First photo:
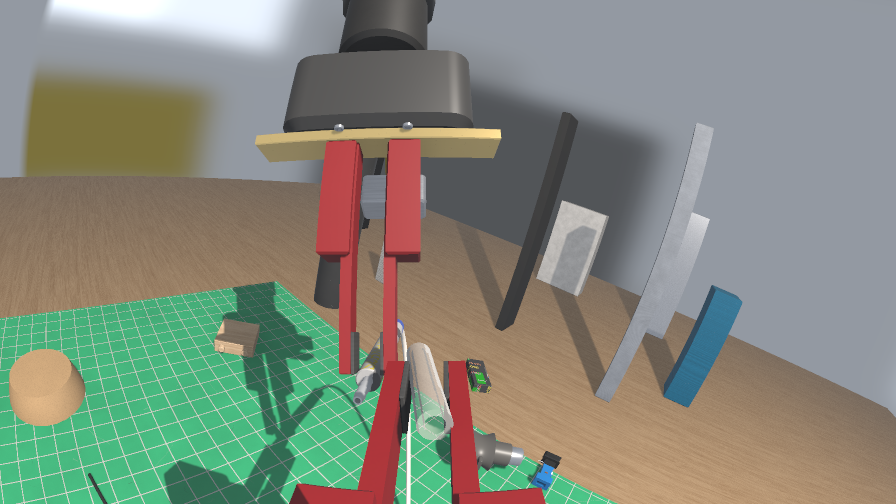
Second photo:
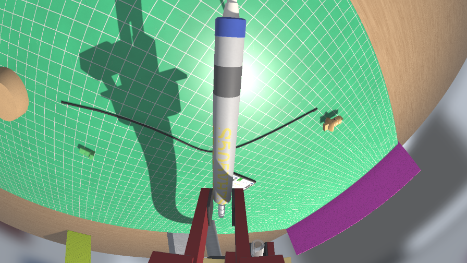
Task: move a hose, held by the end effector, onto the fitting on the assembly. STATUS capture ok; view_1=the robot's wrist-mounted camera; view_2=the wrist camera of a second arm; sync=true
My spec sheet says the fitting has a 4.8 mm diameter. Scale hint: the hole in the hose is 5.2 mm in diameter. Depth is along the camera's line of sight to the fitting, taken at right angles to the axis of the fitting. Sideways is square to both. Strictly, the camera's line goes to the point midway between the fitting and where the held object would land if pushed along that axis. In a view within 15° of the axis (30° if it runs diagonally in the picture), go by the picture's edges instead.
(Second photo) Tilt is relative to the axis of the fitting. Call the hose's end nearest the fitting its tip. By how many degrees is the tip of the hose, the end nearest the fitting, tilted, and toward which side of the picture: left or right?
8° to the left
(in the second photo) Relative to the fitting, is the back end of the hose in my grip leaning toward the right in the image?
Yes
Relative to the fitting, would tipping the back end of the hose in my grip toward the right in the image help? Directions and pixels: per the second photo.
No
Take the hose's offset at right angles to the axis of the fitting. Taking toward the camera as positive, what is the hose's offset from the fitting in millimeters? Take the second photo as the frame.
16.6 mm
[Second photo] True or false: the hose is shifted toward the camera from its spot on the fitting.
True
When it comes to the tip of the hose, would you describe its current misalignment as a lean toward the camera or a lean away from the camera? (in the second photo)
Toward
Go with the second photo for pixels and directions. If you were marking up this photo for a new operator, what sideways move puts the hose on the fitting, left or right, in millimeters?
Left, 27.7 mm
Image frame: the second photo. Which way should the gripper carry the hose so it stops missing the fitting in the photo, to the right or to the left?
It should carry it to the left.
